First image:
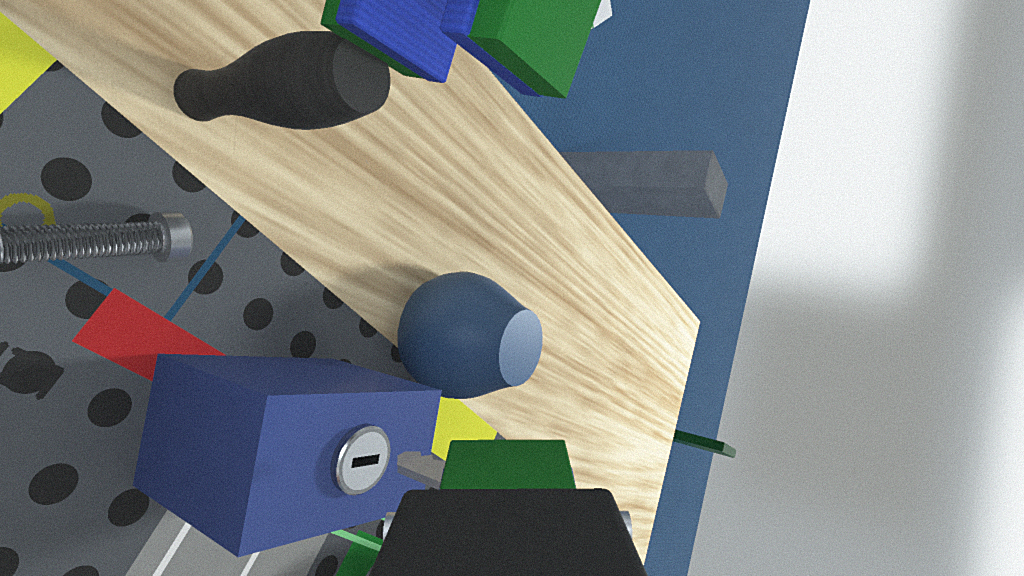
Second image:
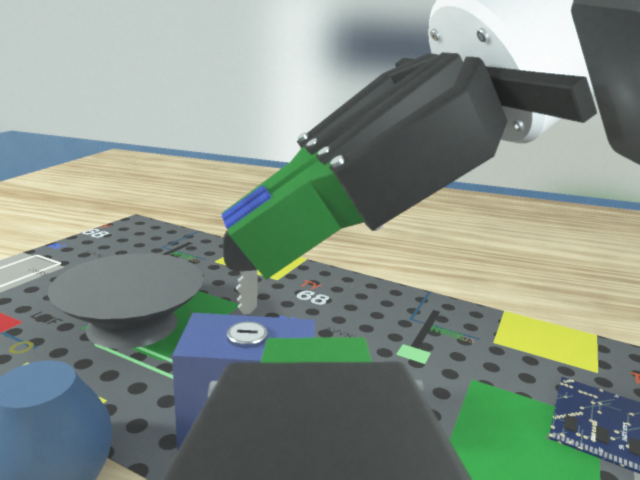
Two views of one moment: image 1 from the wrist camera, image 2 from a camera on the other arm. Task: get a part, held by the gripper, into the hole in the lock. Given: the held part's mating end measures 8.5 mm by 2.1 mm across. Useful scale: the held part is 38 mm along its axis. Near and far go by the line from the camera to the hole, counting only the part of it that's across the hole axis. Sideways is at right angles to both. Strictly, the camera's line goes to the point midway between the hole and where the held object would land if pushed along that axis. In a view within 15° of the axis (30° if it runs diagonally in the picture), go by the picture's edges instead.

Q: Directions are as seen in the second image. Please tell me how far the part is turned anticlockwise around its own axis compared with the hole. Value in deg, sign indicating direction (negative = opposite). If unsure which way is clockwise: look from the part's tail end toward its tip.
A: 17

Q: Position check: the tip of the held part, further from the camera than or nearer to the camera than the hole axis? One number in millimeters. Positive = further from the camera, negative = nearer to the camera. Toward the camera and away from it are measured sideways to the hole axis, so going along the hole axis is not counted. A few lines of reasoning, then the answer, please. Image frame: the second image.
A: The second image: tip at (246, 312), hole at (247, 331)
The first image: tip at (401, 457), hole at (365, 460)
Let g be the gap along the axis, d the offset away from the second image's camera, and s the offset to the right in the second image
s ≈ -0.5 mm
In the second image it looks 7.7 mm out along the axis: 0.85 g + 0.53 d = 7.7
In the first image it looks -3.8 mm across the axis (down is positive): 0.86 d + 0.5 s = -3.8
Solving: g = 11.6 mm, d = -4.1 mm
Answer: -4.1

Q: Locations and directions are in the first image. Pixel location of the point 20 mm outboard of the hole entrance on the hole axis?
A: (424, 485)

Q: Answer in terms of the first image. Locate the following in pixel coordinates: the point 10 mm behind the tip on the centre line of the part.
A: (432, 469)

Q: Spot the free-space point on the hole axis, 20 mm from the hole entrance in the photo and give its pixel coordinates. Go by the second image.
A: (247, 290)

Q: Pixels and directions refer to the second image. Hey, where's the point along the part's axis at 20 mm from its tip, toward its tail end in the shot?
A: (246, 269)

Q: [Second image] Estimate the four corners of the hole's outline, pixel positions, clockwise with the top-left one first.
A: (237, 329), (258, 330), (257, 333), (236, 332)

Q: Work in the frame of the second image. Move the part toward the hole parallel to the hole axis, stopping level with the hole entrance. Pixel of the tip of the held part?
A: (246, 336)

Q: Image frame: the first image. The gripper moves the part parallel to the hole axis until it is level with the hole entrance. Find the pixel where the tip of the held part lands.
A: (368, 444)
